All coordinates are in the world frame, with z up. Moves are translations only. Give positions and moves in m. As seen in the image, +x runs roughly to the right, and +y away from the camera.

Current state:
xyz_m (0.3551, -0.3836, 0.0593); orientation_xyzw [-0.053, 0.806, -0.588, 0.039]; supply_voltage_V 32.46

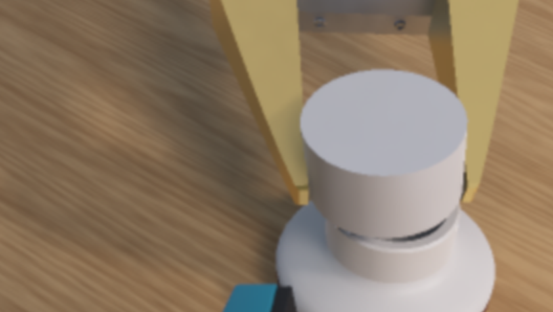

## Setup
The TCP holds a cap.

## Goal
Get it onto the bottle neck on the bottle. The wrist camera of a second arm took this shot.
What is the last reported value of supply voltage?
32.46 V

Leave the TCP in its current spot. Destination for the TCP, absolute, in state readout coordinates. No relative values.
(0.3551, -0.3836, 0.0593)
